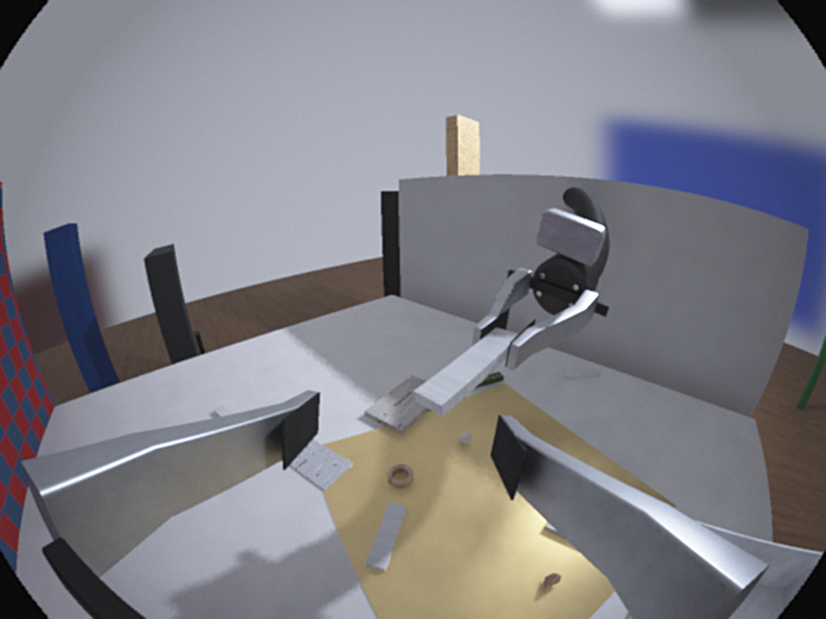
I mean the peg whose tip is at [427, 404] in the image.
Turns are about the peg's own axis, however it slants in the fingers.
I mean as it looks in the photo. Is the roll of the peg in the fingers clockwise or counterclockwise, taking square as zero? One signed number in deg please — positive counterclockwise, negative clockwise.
10
